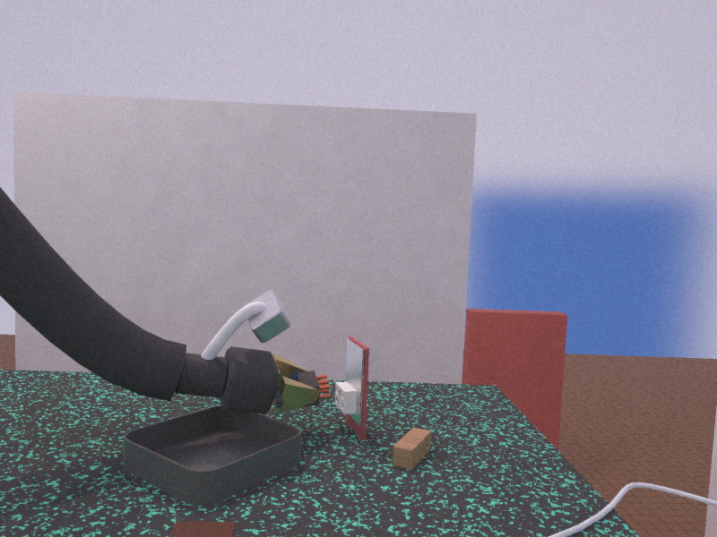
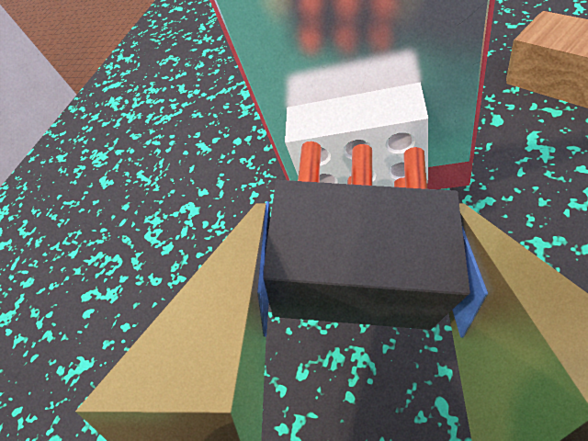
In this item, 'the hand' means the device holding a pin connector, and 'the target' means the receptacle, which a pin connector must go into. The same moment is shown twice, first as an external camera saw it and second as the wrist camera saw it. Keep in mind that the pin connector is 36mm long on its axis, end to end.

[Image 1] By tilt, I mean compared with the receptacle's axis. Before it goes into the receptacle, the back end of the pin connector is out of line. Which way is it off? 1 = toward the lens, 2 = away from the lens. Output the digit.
2

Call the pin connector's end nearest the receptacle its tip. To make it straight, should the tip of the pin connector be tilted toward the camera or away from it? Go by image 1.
The tip should be tilted 6° away from the camera.

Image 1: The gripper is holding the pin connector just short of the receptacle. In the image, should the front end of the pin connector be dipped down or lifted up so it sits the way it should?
down

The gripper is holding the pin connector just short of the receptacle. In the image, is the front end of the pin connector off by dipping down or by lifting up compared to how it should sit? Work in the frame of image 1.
up

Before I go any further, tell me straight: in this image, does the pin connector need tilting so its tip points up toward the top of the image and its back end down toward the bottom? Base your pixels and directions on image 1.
No

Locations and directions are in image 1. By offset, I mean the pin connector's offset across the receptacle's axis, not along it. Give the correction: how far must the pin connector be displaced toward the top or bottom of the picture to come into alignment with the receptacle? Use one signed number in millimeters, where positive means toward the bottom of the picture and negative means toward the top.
+14.4 mm

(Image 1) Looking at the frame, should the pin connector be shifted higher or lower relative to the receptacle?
Lower

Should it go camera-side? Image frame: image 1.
No.

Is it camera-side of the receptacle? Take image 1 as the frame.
Yes.

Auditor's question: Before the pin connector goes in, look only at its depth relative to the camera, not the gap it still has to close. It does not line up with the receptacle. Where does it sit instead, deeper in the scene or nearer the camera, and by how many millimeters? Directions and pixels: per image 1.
Nearer the camera, 5.6 mm
